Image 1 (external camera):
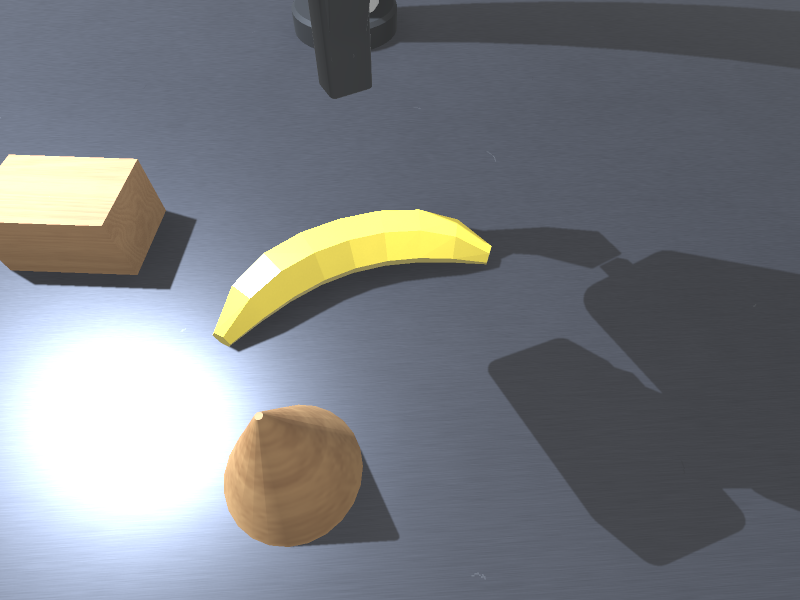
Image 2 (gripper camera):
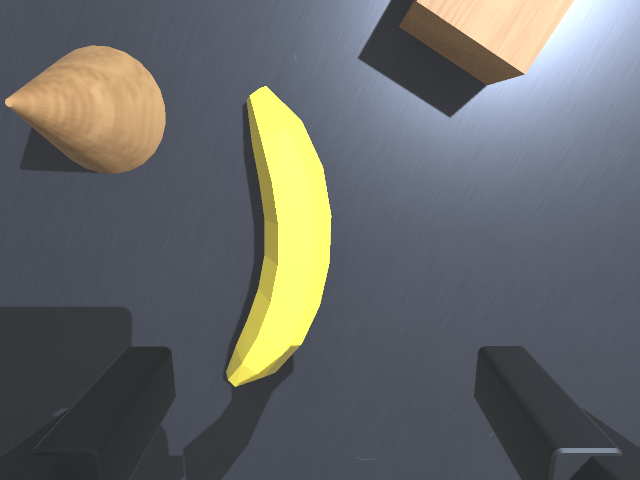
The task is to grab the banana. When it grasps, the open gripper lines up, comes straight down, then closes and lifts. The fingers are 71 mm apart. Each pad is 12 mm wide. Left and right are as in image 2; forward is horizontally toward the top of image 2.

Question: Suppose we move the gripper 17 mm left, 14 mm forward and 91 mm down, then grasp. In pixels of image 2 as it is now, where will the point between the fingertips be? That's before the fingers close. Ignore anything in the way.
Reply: (284, 230)

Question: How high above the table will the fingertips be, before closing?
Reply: 31 mm

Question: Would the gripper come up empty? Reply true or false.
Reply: true

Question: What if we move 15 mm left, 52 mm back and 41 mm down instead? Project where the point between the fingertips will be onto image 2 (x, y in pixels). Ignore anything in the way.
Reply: (283, 439)

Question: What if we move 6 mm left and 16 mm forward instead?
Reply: (298, 311)

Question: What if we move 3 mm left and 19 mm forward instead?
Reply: (311, 299)

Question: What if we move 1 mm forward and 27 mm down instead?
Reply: (324, 321)

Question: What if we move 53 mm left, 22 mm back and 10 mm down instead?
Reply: (130, 425)

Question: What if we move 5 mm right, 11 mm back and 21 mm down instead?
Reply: (339, 369)

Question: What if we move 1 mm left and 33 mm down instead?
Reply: (321, 316)
